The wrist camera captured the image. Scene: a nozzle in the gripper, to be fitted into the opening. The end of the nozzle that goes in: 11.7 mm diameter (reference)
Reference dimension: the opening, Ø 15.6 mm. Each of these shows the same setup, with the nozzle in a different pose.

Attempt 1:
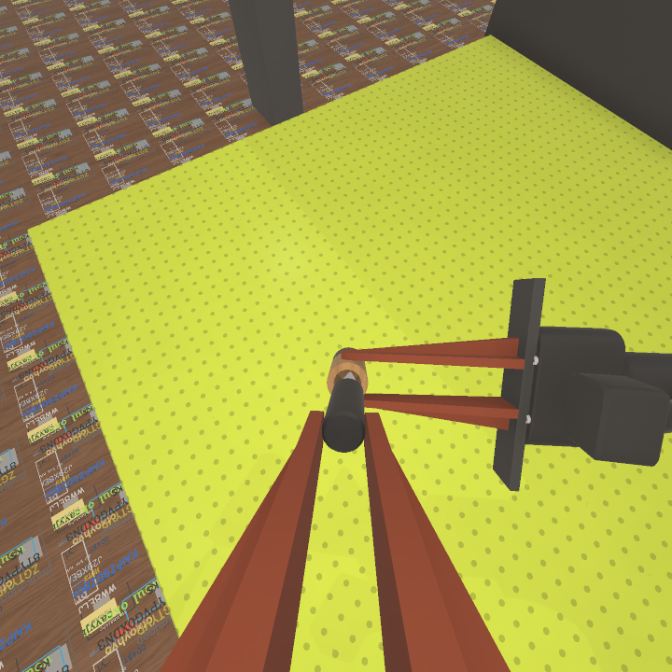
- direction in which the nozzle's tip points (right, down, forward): [0.07, -0.15, 0.99]
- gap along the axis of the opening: 5.2 mm

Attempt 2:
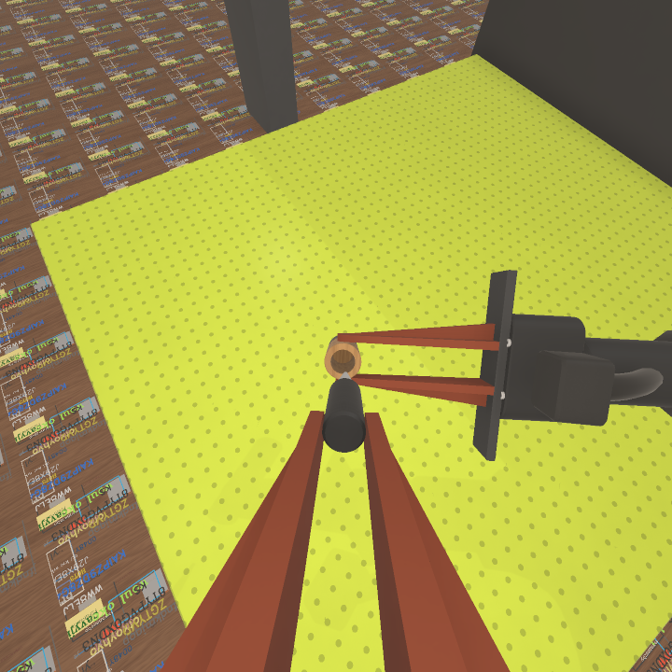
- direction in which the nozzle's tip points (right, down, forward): [0.03, -0.15, 0.99]
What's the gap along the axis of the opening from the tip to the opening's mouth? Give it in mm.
Hard to tell from nearly end-on: probably 12 to 33 mm. A look from the side would help.

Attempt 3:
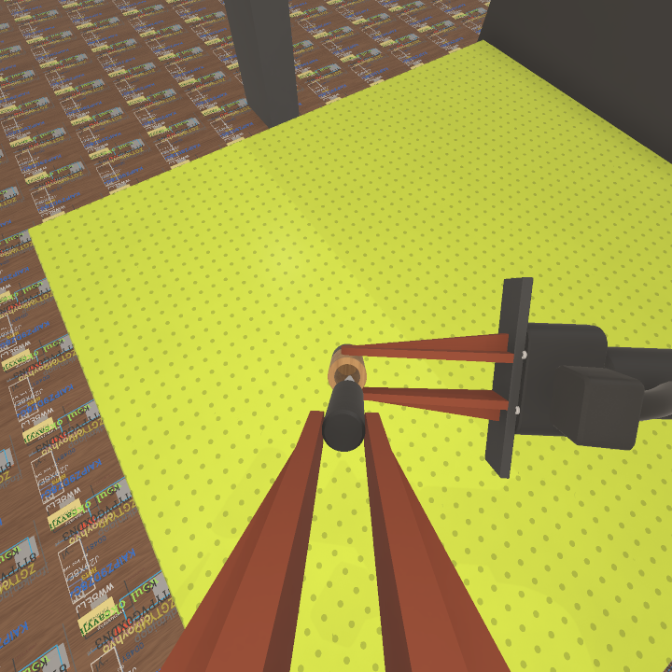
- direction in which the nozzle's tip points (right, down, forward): [0.06, -0.12, 0.99]
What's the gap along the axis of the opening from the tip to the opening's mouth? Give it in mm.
Hard to tell from nearly end-on: probably 1 to 21 mm. A look from the side would help.

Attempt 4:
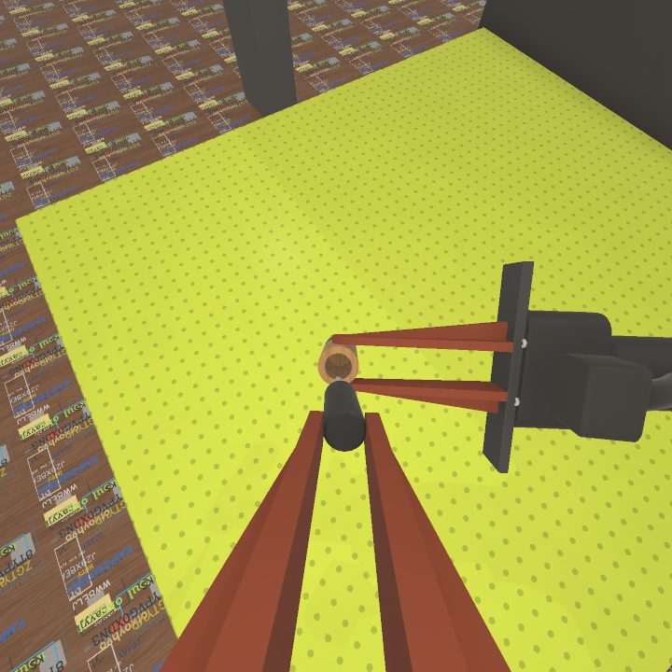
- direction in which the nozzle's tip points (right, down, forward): [-0.03, -0.11, 0.99]
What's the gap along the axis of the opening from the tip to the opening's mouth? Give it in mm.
Hard to tell from nearly end-on: probably 0 to 13 mm. A look from the side would help.

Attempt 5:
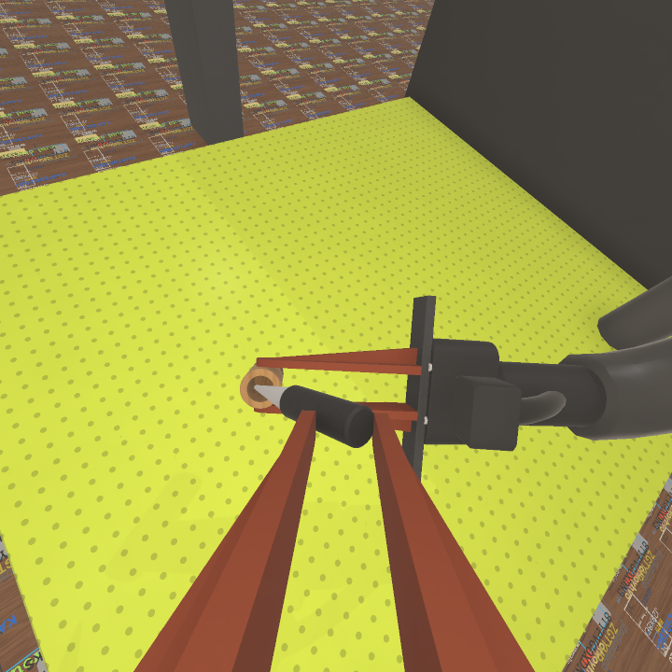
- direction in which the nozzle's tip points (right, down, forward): [-0.65, -0.06, 0.76]
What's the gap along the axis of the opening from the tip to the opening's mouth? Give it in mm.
Hard to tell from nearly end-on: probably 10 to 30 mm. A look from the side would help.

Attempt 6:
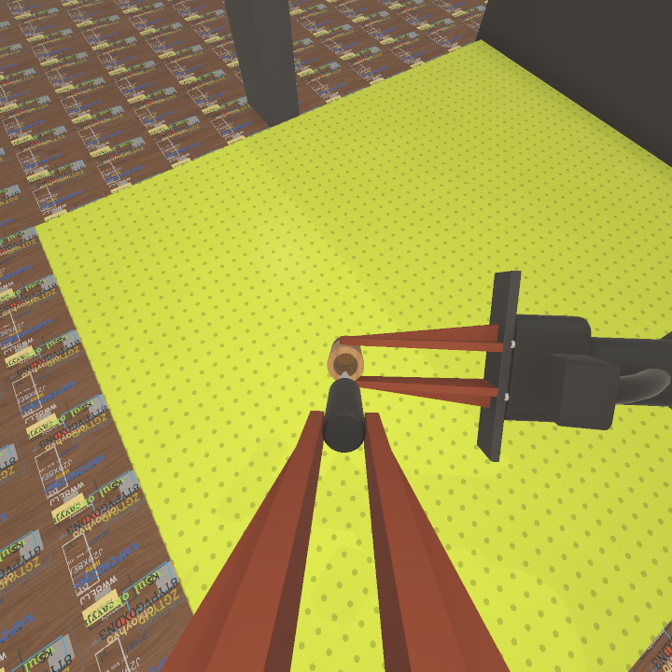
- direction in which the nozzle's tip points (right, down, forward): [0.03, -0.15, 0.99]
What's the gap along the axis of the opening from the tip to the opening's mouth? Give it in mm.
Hard to tell from nearly end-on: probably 12 to 33 mm. A look from the side would help.

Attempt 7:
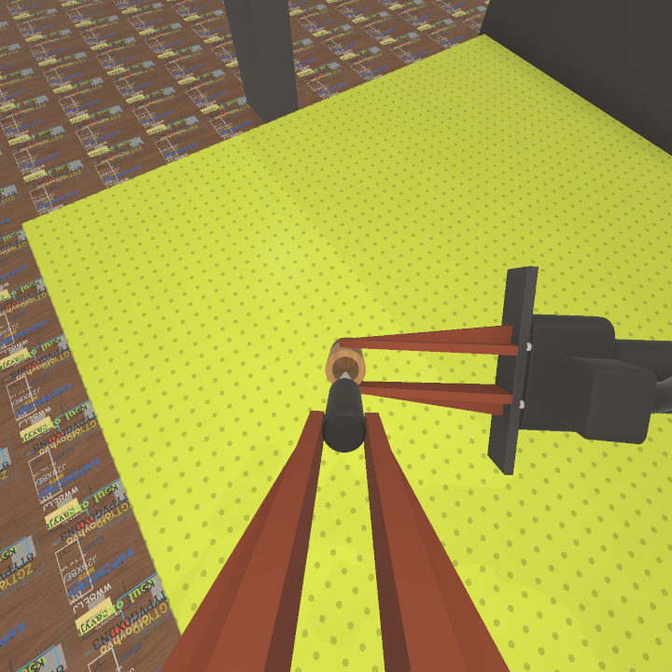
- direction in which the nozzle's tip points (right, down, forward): [0.03, -0.15, 0.99]
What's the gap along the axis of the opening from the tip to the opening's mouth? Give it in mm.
Hard to tell from nearly end-on: probably 0 to 15 mm. A look from the side would help.

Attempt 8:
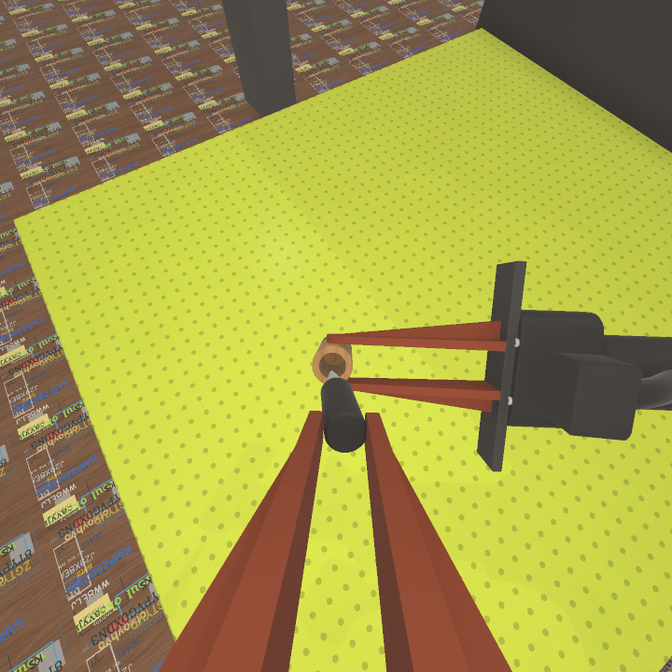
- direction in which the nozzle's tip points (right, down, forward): [-0.08, -0.16, 0.98]
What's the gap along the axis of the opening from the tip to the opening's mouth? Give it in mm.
Hard to tell from nearly end-on: probably 0 to 14 mm. A look from the side would help.
